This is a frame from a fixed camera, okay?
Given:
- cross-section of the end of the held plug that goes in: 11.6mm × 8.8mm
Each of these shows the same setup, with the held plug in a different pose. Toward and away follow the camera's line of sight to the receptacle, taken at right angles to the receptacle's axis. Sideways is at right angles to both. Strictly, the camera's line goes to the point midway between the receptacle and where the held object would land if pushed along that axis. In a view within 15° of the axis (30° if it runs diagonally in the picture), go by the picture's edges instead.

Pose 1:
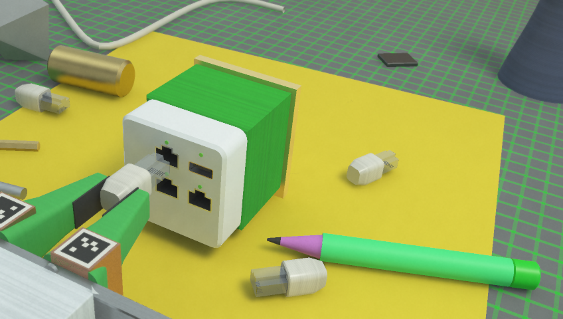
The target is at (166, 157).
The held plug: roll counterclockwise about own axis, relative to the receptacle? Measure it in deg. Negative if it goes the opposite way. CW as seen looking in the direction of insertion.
0
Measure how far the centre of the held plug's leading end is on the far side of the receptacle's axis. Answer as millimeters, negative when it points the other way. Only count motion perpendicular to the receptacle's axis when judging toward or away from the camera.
0.0
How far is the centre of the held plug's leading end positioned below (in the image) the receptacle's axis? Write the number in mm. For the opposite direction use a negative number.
0.0
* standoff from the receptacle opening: 6.1 mm

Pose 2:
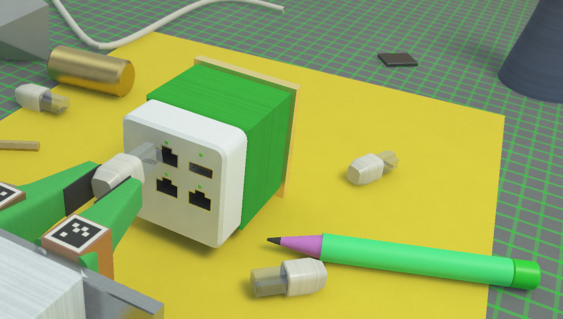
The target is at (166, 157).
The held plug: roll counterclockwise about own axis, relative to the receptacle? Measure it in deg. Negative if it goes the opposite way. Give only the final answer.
8
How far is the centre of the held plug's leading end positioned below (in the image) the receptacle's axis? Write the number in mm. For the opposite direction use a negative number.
-5.9
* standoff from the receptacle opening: 6.1 mm

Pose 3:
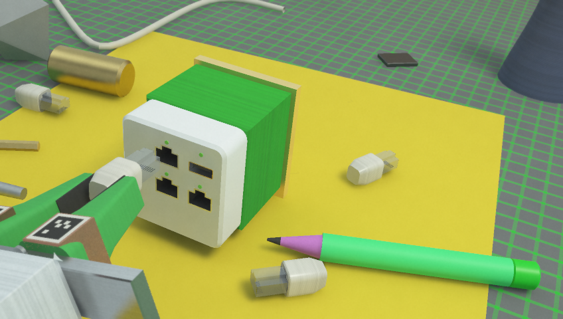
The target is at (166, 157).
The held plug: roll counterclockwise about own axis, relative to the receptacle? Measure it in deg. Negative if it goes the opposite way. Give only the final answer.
2
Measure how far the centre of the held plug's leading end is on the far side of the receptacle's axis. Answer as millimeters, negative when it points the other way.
-4.1
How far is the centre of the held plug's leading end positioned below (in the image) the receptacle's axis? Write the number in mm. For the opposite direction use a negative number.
-4.2
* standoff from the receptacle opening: 13.1 mm

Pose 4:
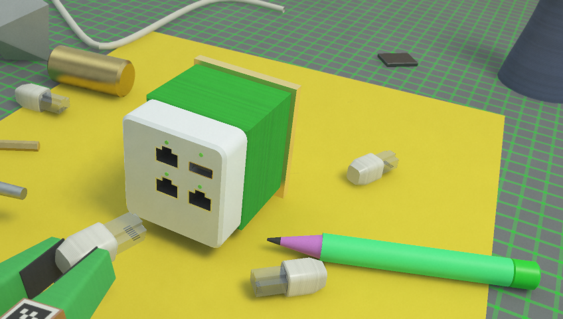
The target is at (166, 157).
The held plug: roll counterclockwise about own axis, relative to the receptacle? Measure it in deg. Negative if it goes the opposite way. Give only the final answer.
-15
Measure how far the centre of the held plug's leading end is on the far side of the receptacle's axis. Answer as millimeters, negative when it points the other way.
-2.5
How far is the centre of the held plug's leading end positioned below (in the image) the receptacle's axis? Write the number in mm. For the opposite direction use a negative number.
14.6
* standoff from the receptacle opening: 40.0 mm

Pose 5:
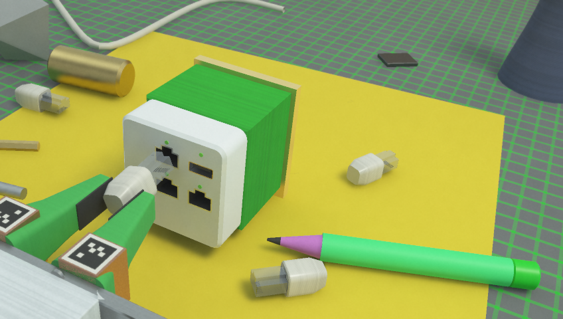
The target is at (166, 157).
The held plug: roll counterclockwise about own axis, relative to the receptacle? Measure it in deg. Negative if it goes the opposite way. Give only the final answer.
18
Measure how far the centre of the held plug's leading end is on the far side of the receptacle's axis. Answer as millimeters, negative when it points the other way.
0.0
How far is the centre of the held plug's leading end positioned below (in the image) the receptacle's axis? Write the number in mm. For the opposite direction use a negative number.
0.0
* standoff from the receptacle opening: 3.9 mm

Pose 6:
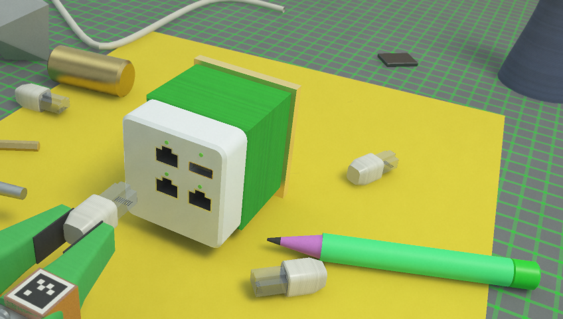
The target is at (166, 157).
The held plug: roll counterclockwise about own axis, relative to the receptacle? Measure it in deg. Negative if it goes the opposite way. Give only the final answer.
-1
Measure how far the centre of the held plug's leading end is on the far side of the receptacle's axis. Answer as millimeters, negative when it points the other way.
9.2
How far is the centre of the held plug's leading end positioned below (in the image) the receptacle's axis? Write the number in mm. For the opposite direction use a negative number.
1.1
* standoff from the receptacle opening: 23.8 mm

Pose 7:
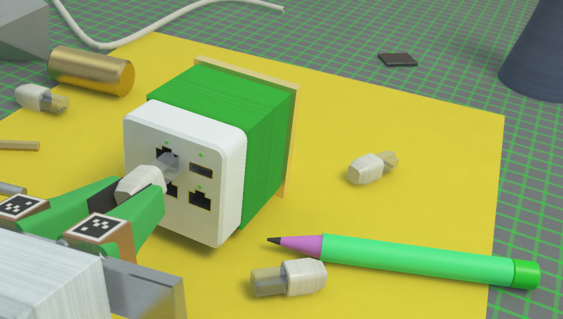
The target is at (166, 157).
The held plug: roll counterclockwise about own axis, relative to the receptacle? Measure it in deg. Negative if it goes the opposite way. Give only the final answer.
17
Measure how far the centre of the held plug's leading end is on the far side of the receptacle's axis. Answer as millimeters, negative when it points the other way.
-1.0
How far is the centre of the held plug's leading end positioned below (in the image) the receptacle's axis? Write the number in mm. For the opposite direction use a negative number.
3.3
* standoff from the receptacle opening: 0.3 mm

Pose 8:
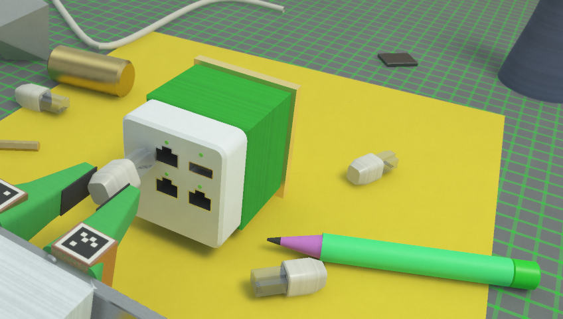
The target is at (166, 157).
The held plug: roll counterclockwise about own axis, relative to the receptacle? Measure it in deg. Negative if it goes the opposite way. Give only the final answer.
23
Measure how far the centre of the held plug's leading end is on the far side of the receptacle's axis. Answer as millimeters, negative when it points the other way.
10.3
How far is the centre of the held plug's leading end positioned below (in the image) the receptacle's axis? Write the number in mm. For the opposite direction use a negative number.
-5.9
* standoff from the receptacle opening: 1.5 mm
